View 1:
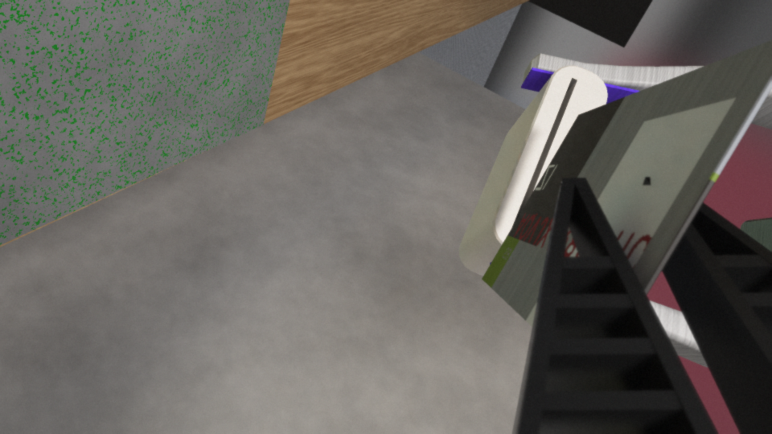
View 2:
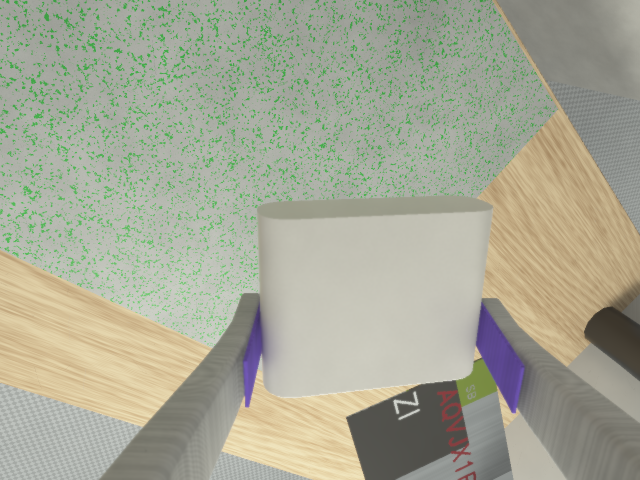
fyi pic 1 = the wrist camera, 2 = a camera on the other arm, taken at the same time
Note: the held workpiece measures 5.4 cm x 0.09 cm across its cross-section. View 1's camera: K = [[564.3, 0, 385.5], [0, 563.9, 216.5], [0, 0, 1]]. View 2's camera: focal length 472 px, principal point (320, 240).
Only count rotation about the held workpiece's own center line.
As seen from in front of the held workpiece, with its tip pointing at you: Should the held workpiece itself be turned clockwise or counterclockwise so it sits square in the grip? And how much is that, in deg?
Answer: clockwise, 30 deg
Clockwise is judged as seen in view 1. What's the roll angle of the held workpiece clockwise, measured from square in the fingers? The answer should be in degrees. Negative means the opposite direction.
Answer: 30
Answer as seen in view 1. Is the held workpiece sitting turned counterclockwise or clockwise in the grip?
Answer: clockwise
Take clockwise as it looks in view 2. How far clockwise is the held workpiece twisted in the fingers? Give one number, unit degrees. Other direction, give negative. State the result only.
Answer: -30
